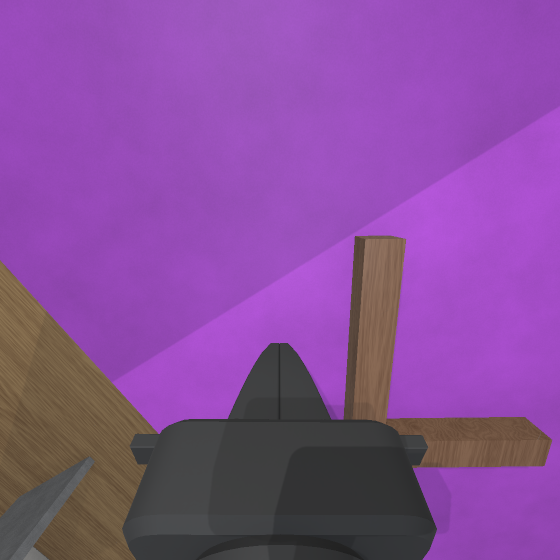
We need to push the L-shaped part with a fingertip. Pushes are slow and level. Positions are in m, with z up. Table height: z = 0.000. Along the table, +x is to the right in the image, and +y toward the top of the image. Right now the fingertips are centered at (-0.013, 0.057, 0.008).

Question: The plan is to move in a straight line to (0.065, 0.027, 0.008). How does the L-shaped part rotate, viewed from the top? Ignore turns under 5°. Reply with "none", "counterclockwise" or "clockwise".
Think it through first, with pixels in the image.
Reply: The push goes from (279, 347) to (394, 387).
In the image, it goes mostly right.
The center of mass is at (407, 395).
The push's line passes through the center of mass.
Pushing right, through the center of mass, slides it with almost no turn.
Answer: none

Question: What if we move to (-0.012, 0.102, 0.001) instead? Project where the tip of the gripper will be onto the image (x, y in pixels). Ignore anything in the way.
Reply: (280, 276)
